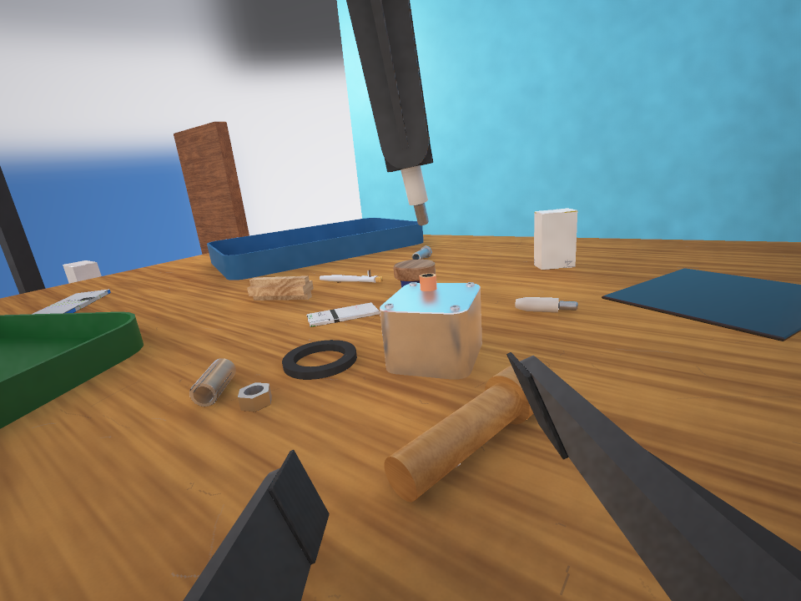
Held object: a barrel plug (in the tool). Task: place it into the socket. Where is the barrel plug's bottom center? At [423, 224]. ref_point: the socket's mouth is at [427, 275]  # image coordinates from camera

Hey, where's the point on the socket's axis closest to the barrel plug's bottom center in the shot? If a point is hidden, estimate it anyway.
[423, 222]
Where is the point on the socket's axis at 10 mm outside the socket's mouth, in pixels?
[426, 256]
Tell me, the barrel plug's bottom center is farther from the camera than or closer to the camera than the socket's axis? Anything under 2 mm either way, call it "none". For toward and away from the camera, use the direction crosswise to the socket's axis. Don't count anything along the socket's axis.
closer
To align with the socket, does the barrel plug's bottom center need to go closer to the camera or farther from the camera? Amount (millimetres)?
farther, 7.5 mm
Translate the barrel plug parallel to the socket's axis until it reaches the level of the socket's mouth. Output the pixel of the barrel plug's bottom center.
[427, 279]
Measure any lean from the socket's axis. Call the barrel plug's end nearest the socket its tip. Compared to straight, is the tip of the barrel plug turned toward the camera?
No
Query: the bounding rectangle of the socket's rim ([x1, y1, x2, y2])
[421, 273, 433, 277]
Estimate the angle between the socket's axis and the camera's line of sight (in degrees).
76°
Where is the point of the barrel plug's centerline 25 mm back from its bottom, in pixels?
[411, 172]
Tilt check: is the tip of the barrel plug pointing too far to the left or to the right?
right
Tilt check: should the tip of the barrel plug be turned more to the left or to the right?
left
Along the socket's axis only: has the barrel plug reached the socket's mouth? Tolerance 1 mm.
no
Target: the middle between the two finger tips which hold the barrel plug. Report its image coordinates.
[410, 167]
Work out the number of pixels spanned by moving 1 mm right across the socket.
1.9
